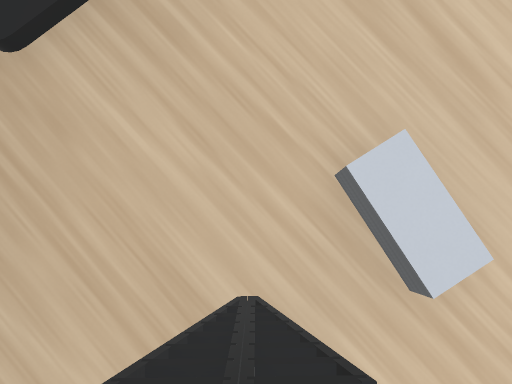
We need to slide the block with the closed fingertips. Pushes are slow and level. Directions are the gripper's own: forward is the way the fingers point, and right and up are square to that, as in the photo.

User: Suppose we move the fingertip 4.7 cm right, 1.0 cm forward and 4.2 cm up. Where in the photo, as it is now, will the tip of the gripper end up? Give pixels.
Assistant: (403, 168)

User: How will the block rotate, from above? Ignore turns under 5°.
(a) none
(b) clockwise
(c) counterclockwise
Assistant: b

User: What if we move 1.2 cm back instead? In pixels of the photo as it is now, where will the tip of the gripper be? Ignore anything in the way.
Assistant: (247, 338)
